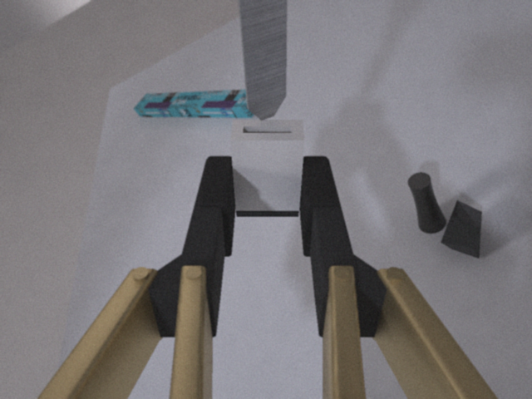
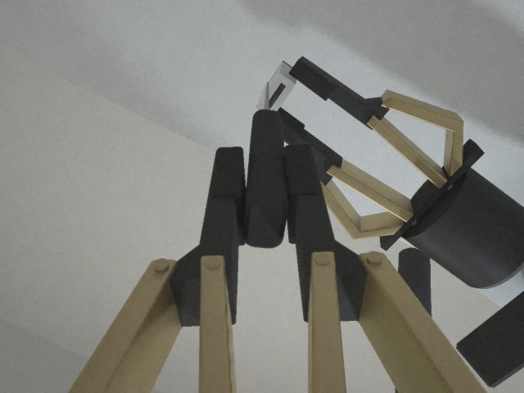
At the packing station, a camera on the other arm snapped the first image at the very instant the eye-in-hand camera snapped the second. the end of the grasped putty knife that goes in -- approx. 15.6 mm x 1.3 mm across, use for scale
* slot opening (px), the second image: (275, 96)
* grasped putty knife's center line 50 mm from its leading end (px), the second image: (266, 120)
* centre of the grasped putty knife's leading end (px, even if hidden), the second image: (266, 90)
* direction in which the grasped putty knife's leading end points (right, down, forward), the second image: [0.01, -0.52, 0.85]
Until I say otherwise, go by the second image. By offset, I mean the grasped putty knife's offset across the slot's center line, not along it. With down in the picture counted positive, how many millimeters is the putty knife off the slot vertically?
-4 mm
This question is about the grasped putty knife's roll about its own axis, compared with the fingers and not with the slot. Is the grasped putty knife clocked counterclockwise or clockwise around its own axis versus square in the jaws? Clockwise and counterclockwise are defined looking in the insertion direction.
clockwise
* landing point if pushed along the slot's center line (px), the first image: (267, 118)
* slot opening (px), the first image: (267, 129)
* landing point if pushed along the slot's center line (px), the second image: (266, 90)
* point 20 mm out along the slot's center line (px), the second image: (273, 104)
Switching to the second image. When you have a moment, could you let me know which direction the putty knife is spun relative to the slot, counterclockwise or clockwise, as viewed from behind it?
Counterclockwise
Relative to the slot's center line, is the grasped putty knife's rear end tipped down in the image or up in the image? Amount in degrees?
down, 5 degrees
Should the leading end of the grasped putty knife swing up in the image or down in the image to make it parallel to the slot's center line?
down
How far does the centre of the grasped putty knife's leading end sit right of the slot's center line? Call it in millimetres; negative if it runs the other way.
-6
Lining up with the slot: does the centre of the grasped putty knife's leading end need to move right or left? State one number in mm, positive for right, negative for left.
6
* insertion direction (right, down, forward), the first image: [0.00, 0.69, 0.72]
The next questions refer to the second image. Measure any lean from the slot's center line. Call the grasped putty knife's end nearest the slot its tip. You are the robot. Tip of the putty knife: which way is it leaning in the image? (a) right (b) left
b
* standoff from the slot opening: 0 mm
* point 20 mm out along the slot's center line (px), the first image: (267, 82)
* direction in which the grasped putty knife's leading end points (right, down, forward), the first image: [0.03, 0.60, 0.80]
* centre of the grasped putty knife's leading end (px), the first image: (267, 118)
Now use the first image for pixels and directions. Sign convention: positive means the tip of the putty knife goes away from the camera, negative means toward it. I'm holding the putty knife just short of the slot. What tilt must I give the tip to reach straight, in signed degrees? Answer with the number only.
-7
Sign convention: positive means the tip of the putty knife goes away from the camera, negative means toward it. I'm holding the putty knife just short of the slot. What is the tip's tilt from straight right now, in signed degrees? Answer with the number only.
7
